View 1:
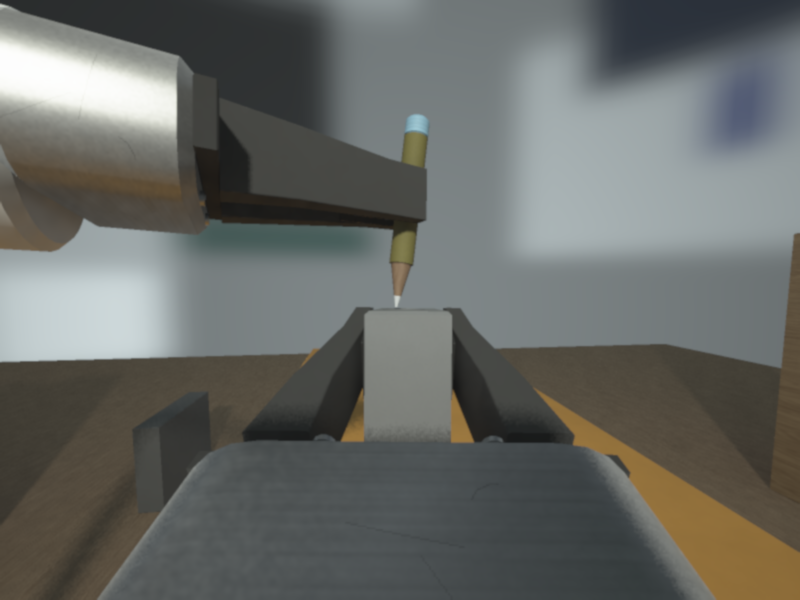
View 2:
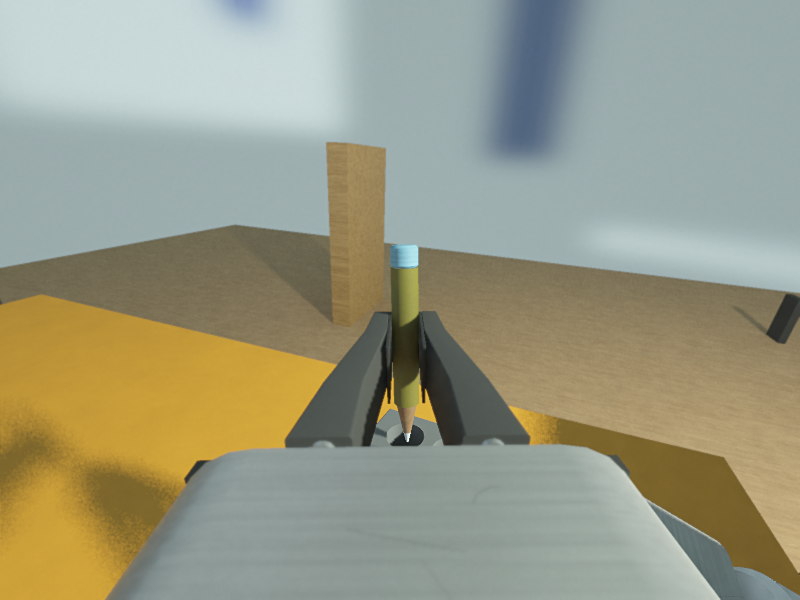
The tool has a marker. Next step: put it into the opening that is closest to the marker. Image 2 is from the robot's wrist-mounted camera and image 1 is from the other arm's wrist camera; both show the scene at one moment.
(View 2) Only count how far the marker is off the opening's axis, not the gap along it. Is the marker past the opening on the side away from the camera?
No

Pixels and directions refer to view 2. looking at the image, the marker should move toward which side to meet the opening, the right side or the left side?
the left side

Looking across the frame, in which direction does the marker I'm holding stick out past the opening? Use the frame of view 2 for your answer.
To the right.

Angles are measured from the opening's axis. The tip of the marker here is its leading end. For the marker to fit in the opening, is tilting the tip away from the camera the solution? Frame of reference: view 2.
Yes

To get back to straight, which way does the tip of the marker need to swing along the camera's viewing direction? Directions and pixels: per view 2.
Away from the camera

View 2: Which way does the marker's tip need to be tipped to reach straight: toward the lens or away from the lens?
Away from the lens, by 7°.
